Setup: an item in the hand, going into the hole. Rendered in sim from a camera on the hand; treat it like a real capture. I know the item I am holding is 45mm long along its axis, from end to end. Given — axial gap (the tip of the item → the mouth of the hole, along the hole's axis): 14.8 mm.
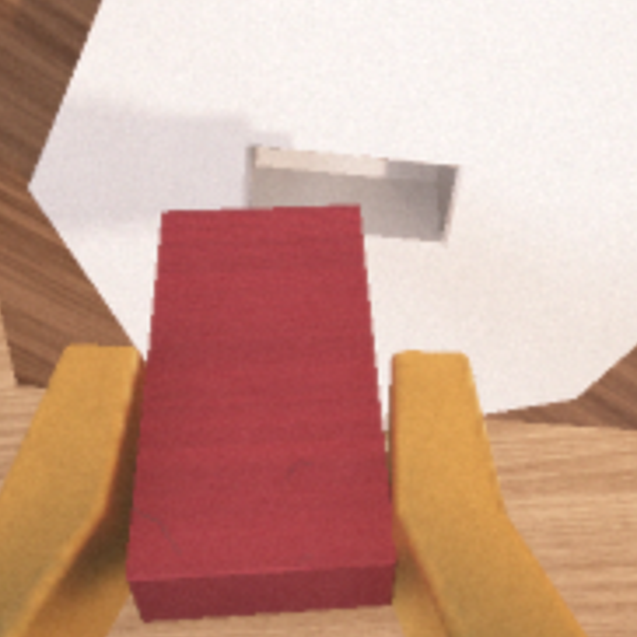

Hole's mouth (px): (350, 199)
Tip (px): (263, 233)
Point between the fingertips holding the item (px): (270, 402)
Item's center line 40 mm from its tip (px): (265, 539)
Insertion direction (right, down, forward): [-0.01, -0.70, 0.72]
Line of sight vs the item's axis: 45 degrees
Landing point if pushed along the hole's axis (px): (272, 159)
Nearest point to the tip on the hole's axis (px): (348, 274)

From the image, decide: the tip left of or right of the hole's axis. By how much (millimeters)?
Left, 10.7 mm

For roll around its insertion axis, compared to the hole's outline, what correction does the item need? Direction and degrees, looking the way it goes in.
Clockwise 5°

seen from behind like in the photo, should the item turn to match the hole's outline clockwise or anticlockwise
clockwise

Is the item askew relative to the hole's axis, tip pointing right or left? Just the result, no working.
Left

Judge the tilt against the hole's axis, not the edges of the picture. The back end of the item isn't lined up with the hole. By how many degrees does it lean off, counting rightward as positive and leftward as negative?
+5°

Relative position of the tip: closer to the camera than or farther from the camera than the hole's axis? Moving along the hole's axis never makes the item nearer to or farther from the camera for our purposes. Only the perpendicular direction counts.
Closer

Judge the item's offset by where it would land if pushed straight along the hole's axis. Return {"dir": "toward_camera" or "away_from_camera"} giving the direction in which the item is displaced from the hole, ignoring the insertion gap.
{"dir": "toward_camera"}

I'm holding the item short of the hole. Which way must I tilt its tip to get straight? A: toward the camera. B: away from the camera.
B

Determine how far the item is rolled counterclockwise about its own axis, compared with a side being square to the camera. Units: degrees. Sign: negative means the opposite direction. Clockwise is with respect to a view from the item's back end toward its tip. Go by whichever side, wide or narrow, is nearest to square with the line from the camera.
3

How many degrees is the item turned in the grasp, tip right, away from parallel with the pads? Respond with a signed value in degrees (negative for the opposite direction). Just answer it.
-5
